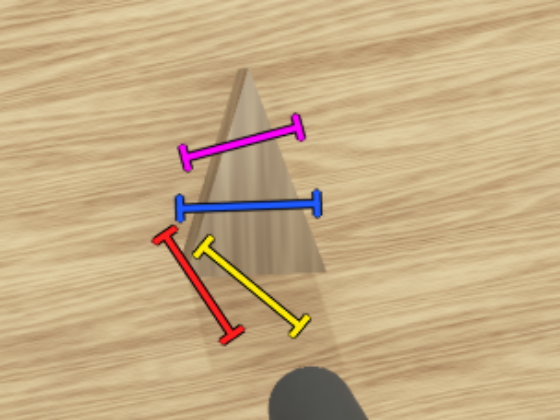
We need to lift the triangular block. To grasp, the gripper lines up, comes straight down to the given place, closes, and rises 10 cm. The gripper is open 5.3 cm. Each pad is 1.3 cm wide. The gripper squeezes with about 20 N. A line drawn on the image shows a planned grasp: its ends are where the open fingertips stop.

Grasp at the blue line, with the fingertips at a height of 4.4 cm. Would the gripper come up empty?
Yes
